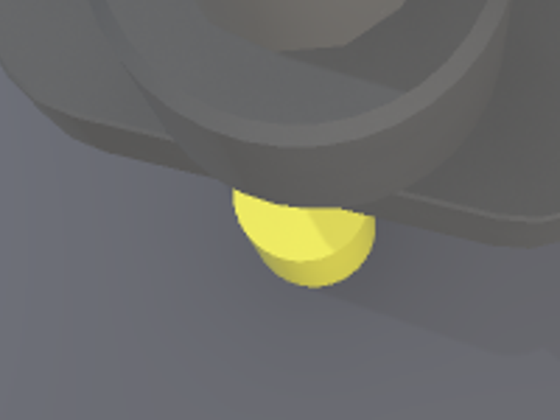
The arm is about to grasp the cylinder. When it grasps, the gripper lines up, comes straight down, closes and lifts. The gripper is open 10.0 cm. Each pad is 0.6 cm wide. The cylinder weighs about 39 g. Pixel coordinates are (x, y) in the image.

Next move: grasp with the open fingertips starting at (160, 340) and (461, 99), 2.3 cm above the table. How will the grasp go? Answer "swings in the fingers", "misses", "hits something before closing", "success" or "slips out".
success
